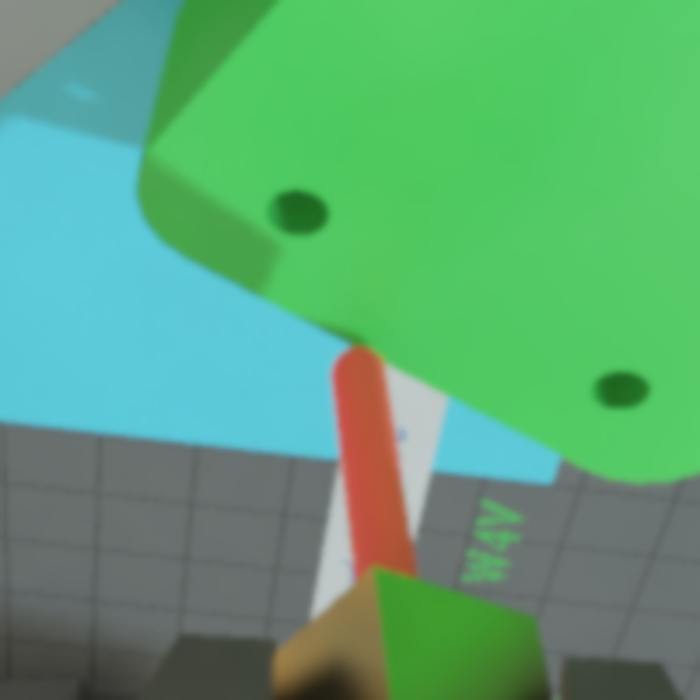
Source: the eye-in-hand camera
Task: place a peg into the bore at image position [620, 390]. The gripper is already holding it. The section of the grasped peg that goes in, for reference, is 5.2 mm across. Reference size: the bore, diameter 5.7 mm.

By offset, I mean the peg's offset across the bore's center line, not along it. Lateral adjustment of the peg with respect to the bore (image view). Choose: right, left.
Right
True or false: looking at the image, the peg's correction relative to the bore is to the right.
True
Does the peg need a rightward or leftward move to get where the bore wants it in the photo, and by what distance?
Rightward, 25.0 mm
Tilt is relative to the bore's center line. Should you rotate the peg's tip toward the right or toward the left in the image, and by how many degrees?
Toward the right, 9°
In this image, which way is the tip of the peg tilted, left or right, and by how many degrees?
Left, 9 degrees
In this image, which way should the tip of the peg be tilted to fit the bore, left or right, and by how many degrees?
Right, 9 degrees
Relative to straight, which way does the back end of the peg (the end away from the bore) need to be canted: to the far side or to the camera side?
Camera side
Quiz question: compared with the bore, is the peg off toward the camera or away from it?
Toward it
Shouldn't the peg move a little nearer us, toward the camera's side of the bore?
No
